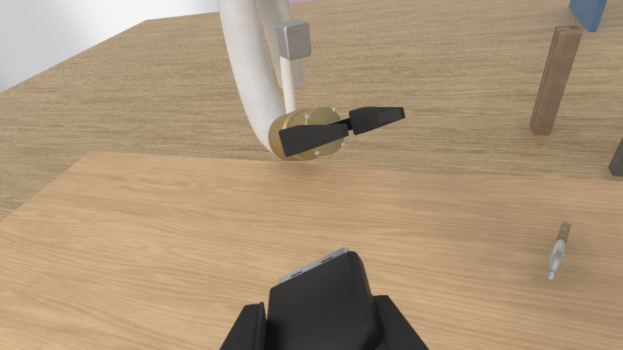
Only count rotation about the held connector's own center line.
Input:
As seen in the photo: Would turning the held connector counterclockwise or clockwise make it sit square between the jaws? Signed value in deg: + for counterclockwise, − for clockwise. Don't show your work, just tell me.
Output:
-27
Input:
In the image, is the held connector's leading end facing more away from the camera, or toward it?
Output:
away
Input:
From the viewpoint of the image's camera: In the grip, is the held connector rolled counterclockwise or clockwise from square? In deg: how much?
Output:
27 degrees counterclockwise
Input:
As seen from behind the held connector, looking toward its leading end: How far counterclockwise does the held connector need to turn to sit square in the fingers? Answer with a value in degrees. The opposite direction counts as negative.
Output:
-27
